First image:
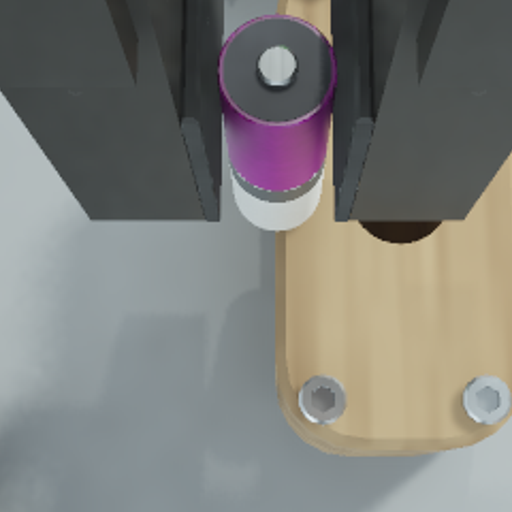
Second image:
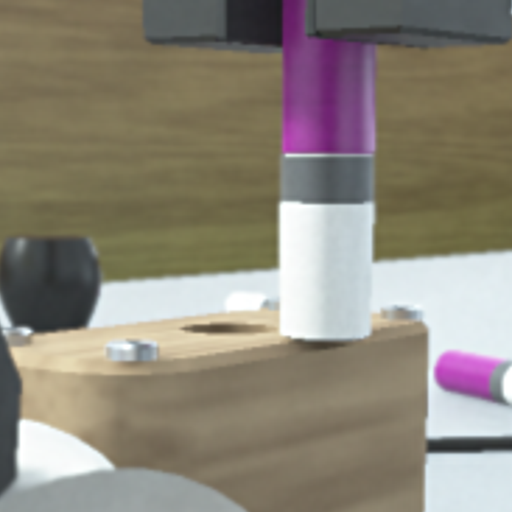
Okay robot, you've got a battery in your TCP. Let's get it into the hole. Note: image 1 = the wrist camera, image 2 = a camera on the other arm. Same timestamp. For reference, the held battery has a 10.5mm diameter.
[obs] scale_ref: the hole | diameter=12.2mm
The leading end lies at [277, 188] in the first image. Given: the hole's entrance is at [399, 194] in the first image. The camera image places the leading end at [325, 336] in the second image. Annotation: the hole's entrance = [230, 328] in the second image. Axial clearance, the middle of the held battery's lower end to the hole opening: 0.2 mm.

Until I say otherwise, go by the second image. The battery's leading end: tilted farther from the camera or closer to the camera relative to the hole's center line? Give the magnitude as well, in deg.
0 degrees

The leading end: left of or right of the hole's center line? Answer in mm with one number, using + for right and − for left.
11.5

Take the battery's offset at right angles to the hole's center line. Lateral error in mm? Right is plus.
11.5 mm

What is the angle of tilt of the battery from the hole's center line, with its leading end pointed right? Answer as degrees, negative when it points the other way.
0

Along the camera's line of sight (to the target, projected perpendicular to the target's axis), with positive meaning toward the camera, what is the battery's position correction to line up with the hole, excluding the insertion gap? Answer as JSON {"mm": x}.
{"mm": -9.3}

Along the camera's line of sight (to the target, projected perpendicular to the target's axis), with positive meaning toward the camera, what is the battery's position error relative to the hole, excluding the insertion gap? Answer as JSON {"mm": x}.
{"mm": 9.3}
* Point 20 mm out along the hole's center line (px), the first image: [417, 150]
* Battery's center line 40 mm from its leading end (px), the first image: [277, 83]
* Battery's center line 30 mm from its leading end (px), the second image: [329, 69]
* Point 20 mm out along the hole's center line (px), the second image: [230, 161]
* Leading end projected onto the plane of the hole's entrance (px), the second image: [325, 338]
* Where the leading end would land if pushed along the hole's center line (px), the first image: [277, 189]

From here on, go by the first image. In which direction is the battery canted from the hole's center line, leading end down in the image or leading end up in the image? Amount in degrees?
0 degrees

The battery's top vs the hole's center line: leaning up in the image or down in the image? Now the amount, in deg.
0 degrees

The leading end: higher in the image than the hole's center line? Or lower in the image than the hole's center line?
Higher
